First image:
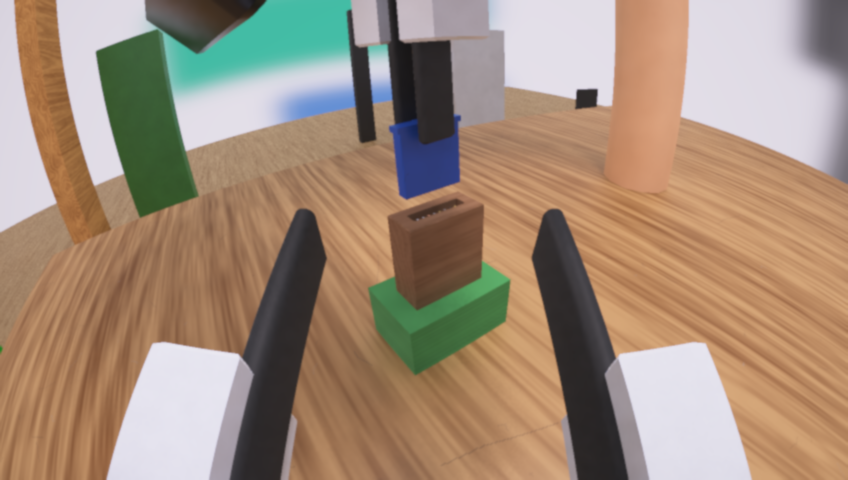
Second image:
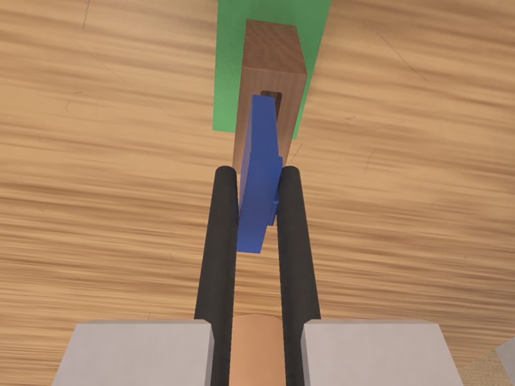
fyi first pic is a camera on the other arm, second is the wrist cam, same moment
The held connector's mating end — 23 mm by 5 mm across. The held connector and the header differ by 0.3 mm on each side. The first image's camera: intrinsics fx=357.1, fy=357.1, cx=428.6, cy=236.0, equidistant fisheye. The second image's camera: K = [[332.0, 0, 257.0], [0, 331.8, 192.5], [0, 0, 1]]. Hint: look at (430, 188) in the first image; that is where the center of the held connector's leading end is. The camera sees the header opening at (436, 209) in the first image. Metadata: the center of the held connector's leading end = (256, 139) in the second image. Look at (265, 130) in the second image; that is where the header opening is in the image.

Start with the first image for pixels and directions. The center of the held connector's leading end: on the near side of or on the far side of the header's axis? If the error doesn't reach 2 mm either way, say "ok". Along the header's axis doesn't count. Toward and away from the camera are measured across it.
Near side
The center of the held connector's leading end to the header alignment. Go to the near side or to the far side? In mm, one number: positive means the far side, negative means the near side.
4.9
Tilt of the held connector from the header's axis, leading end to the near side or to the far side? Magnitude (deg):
0 degrees
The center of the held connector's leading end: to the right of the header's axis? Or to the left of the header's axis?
Left
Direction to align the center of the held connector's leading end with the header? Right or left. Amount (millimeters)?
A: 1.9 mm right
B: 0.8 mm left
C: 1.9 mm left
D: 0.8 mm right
A
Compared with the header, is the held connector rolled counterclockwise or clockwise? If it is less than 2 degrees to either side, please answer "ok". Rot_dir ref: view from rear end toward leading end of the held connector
ok
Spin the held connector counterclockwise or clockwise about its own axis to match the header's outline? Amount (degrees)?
Counterclockwise, 1 degree
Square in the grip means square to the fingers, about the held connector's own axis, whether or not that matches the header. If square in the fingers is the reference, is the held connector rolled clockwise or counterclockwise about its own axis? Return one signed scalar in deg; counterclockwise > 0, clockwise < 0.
-8
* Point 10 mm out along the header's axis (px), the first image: (435, 184)
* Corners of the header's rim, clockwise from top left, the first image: (406, 215), (456, 198), (465, 202), (414, 221)
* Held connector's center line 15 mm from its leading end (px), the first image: (427, 148)
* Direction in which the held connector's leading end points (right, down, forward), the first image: [0.06, 0.85, 0.52]
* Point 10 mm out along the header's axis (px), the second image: (265, 153)
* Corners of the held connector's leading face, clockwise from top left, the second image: (252, 93), (274, 96), (259, 176), (240, 174)
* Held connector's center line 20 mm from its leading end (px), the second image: (255, 196)
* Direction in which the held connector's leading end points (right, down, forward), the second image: [0.00, -0.68, 0.73]
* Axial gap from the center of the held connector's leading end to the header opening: 10.6 mm
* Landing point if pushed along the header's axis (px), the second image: (256, 115)
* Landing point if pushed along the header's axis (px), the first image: (431, 215)
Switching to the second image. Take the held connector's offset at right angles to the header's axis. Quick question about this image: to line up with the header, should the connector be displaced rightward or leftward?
It should be displaced rightward.
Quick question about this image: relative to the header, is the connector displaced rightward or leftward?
It's displaced leftward.
